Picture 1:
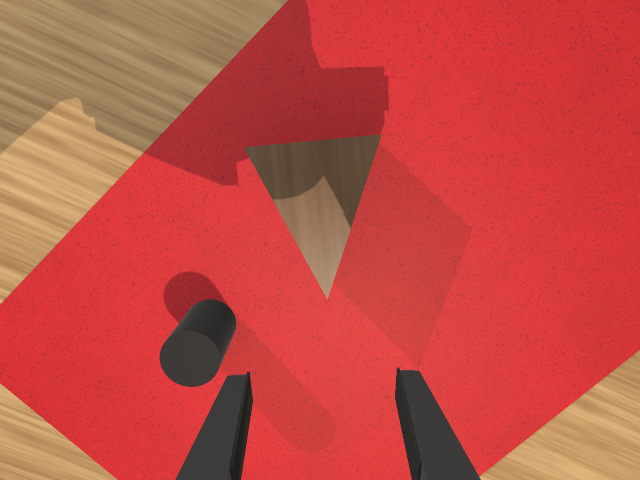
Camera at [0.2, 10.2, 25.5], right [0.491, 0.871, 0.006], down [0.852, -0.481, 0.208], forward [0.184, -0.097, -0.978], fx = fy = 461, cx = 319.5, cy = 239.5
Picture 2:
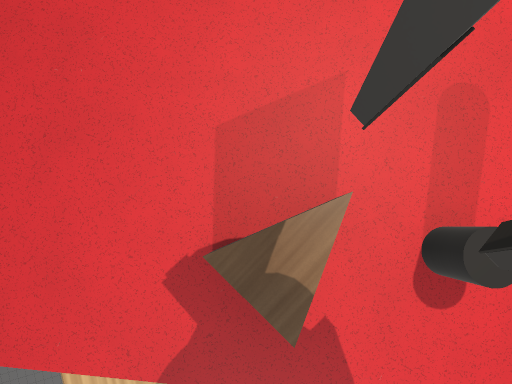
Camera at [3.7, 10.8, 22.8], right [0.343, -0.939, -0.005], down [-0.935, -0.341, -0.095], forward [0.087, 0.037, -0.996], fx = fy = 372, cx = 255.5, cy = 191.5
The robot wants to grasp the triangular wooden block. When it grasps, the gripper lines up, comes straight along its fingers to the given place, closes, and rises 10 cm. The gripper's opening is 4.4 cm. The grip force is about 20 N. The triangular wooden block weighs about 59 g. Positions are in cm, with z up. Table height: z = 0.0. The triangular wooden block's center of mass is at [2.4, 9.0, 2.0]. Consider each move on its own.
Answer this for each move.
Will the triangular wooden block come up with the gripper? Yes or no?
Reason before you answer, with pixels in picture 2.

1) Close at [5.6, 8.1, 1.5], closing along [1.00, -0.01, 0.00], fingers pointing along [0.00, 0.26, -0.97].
Open fingertips: [301, 247] and [327, 175]
Their height above the table: 1.5 cm
Way in: a finger hits the triangular wooden block at [327, 258].
Answer: No

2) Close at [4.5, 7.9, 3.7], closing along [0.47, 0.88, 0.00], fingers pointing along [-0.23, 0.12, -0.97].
Open fingertips: [287, 199] and [346, 264]
Their height above the table: 3.7 cm
Way in: clear.
The fingers overlap it by 0.6 cm from their tips.
Width at the pads: 2.6 cm
Once gripped, the pads press on it about 25° from head-on.
Weight: about 59 g
Center of mass: [281, 260]
The pads can hold that.
Answer: Yes

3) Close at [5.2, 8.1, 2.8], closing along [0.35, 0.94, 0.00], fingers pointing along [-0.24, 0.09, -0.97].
Open fingertips: [283, 191] and [347, 245]
Their height above the table: 2.8 cm
Way in: clear.
The fingers overlap it by 1.4 cm from their tips.
Width at the pads: 2.1 cm
Once gripped, the pads press on it about 25° from head-on.
Weight: about 59 g
Center of mass: [281, 260]
The pads can hold that.
Answer: Yes

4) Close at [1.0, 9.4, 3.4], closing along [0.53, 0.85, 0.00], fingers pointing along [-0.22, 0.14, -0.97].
Open fingertips: [239, 252] and [292, 321]
Their height above the table: 3.4 cm
Way in: a finger hits the triangular wooden block at [306, 315].
Answer: No

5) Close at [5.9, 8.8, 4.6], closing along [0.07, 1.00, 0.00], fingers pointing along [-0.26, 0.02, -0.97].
Open fingertips: [270, 180] and [353, 216]
Their height above the table: 4.6 cm
Way in: clear.
Between the pads: nothing. They close 0.3 cm short of it.
Answer: No
